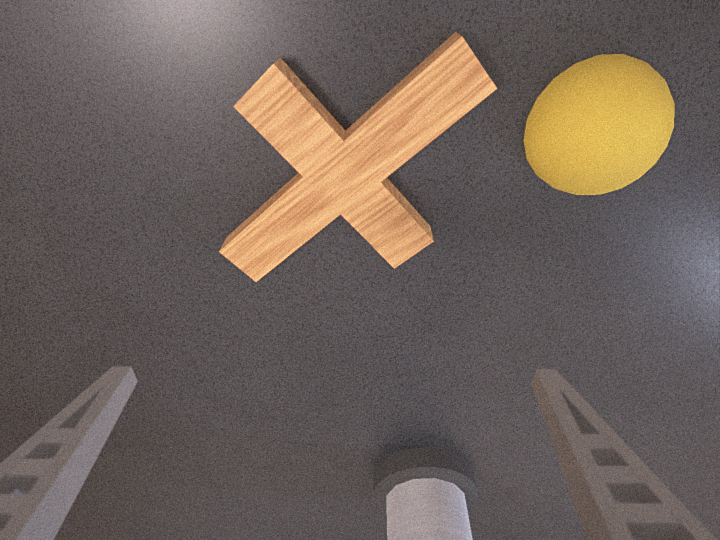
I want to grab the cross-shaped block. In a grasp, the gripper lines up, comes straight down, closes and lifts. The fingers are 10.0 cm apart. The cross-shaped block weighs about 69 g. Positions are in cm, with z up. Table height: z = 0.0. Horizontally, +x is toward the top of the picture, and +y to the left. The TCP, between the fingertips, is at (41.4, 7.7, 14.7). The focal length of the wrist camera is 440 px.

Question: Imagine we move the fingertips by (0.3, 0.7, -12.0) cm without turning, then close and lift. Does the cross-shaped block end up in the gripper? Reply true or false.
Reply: false

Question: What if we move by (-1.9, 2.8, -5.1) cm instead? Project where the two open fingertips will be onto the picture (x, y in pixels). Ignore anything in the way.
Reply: (136, 304) and (403, 305)

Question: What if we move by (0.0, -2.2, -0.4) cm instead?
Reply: (225, 364) and (616, 366)
